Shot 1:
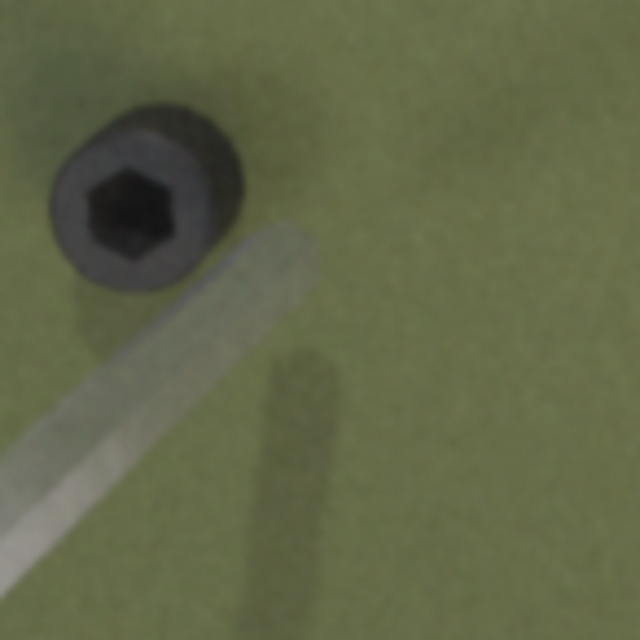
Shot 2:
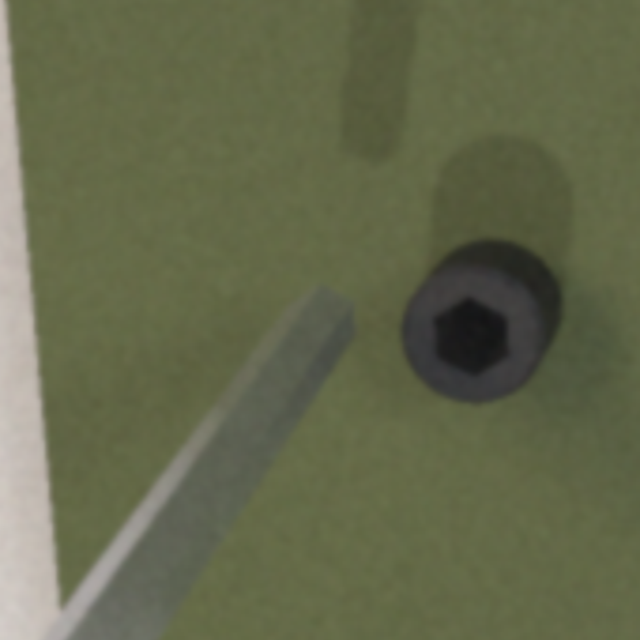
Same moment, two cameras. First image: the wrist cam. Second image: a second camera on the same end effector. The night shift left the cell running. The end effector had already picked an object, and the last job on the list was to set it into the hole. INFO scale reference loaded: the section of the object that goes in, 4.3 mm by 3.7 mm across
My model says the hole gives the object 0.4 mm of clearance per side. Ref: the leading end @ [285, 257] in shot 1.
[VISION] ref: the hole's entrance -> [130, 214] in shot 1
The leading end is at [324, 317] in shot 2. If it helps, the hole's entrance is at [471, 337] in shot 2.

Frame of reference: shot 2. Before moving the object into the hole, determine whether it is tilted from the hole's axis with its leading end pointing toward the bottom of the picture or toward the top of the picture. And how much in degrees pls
1.3° up

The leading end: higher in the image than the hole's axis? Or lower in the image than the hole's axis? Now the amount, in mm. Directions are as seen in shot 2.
1.8 mm higher

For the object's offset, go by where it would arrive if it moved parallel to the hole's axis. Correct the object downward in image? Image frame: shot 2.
Yes

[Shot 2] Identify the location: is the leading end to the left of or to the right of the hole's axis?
Left

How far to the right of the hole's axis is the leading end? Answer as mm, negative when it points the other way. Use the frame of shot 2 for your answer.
-8.3

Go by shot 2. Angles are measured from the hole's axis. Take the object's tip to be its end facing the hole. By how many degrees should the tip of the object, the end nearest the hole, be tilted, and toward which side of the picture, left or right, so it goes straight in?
2.5° to the right

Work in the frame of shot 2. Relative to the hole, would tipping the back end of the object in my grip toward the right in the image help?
No

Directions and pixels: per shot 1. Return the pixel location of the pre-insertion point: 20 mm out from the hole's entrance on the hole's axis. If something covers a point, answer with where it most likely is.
[4, 334]

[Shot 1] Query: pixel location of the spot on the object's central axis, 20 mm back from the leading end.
[159, 375]

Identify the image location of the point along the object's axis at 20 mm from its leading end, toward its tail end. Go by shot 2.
[237, 442]

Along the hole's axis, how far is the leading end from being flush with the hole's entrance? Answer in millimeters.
1.7 mm

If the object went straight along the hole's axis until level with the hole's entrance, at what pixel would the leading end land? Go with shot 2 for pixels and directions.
[332, 308]

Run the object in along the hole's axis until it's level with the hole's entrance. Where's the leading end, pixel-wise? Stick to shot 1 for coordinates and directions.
[293, 248]
